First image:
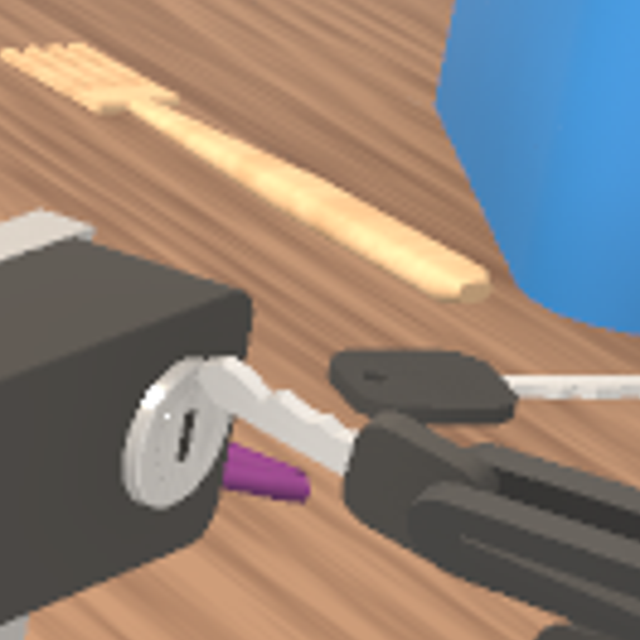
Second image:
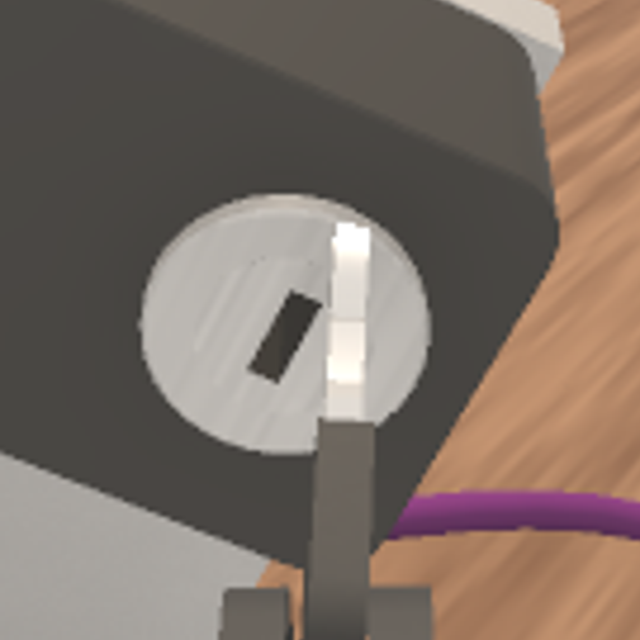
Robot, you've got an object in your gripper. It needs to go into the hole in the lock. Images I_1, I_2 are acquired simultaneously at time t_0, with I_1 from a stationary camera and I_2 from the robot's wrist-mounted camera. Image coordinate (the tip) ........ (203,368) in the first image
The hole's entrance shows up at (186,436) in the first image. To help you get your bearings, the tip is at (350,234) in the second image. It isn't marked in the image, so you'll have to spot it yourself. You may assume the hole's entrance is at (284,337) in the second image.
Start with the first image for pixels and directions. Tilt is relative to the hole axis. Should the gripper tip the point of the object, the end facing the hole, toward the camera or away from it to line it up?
Away from it

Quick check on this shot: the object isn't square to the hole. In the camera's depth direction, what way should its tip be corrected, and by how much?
Away from the camera, 10°

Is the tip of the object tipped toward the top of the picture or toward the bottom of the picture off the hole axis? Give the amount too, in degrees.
up, 11°

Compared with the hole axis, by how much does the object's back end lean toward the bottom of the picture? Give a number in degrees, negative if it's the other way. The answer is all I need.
11

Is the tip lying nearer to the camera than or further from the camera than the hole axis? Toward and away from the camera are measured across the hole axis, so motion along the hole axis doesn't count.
nearer

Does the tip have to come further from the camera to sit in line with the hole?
yes

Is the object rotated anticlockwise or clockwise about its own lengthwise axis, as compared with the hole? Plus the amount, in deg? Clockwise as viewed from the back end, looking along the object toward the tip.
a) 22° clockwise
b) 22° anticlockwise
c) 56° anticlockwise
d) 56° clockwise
b

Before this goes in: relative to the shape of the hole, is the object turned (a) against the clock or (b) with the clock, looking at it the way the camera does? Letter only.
a

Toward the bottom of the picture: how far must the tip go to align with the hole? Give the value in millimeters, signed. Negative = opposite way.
9.4

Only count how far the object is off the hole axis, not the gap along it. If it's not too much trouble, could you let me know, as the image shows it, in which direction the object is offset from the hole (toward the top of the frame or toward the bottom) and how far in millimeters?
Toward the top of the frame, 9.4 mm
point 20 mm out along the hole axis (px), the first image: (316,481)
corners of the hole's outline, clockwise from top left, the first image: (185,412), (196,408), (187,459), (175,464)
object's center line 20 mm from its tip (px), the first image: (331,441)
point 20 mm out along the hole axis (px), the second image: (275,496)
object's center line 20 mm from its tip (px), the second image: (340,446)
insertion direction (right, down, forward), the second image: [0.01, -0.45, 0.89]
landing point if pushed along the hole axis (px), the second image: (350,231)
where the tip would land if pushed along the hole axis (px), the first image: (200,367)

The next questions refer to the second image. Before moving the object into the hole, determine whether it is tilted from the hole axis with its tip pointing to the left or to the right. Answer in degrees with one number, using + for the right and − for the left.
1
